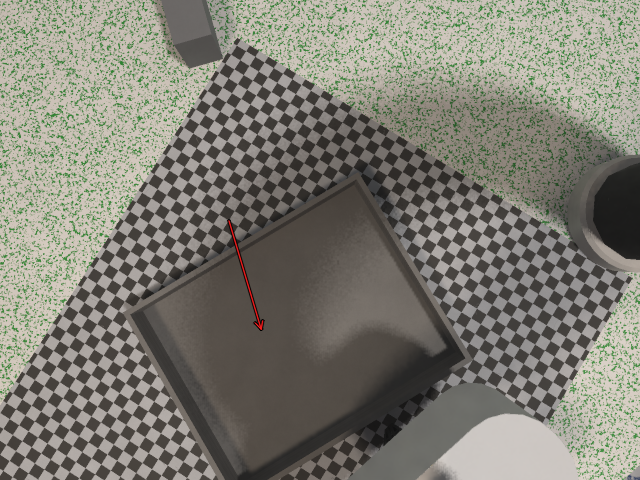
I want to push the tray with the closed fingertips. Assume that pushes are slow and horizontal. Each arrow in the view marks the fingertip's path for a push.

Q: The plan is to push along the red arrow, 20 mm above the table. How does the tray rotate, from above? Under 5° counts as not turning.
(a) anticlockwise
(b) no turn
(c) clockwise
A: a
